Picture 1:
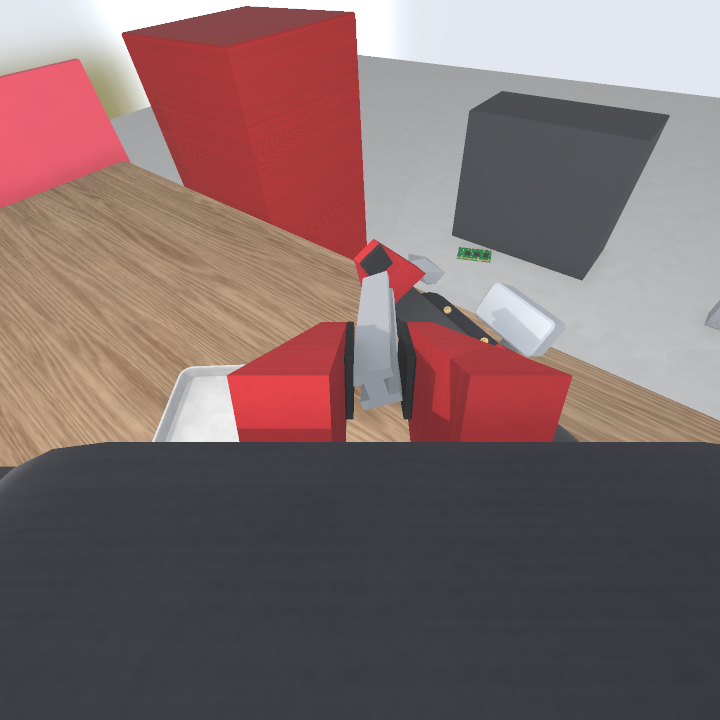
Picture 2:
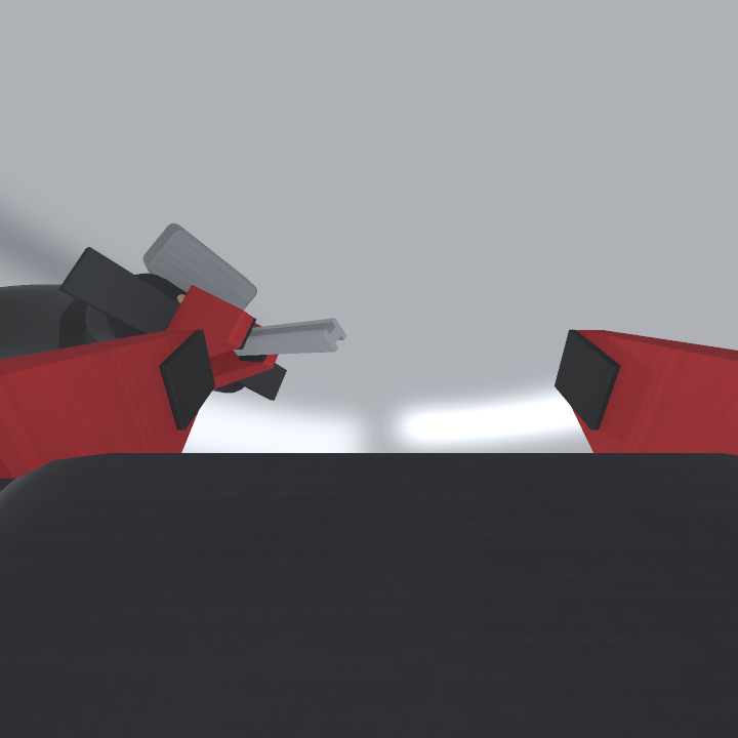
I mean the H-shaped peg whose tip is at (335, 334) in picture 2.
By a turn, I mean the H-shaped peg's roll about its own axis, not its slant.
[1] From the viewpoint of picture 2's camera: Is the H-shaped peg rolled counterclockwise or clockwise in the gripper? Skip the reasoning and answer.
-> Clockwise
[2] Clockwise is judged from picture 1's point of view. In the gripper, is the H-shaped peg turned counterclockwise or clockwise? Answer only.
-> Counterclockwise
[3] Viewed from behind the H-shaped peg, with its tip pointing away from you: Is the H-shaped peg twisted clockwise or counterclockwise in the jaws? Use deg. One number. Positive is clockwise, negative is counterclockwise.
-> -19
